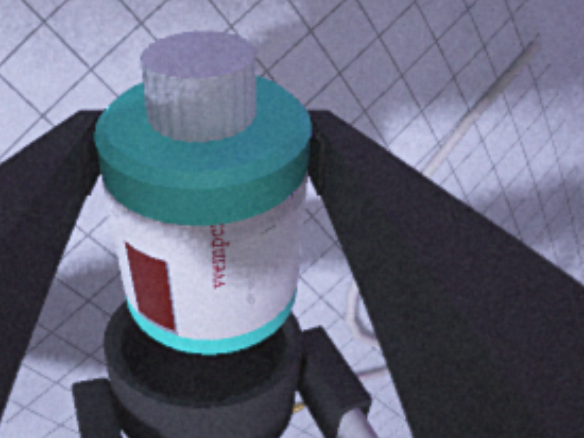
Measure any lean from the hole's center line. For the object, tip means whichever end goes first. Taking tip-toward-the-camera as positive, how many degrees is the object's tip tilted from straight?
-11 degrees
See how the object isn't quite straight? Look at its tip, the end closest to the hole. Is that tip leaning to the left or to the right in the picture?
Right
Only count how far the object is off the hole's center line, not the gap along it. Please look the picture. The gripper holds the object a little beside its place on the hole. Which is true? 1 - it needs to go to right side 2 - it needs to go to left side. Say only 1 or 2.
2
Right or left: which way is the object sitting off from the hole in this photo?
right
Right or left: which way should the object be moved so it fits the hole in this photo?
left
